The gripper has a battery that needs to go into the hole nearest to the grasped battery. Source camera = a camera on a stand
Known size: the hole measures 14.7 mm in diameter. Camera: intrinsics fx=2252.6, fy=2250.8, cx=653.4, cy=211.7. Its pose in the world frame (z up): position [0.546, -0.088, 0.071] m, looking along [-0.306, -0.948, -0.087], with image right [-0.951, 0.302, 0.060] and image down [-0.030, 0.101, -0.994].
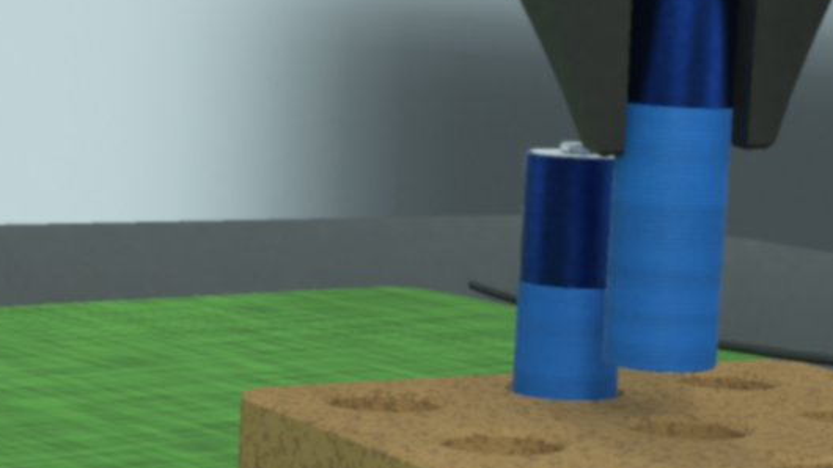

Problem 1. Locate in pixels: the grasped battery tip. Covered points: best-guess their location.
(659, 364)

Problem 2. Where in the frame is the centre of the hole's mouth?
(688, 427)

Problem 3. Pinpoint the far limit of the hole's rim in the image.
(688, 416)

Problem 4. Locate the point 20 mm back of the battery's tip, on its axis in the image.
(668, 205)

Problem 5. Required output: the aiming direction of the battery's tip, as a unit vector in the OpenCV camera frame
[-0.06, 0.99, 0.09]

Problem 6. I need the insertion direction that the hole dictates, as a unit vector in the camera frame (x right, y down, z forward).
[-0.06, 0.99, 0.09]

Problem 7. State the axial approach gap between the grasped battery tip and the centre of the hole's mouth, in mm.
8

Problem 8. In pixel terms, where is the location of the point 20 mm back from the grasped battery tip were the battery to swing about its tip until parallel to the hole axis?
(668, 205)

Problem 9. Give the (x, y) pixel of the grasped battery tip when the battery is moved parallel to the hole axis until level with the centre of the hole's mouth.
(655, 428)

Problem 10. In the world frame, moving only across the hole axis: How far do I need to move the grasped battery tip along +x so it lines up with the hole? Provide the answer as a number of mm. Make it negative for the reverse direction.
-5

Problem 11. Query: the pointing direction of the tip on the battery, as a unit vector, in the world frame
[0.00, 0.00, -1.00]

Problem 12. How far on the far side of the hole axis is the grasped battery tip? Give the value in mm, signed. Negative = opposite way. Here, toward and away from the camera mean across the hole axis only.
-2

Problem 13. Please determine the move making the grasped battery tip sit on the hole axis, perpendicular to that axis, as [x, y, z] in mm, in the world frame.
[-4.6, -0.7, 0.0]

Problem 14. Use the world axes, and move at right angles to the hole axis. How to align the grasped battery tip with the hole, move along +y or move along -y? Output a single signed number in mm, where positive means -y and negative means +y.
1

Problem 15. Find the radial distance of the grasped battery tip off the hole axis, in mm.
5
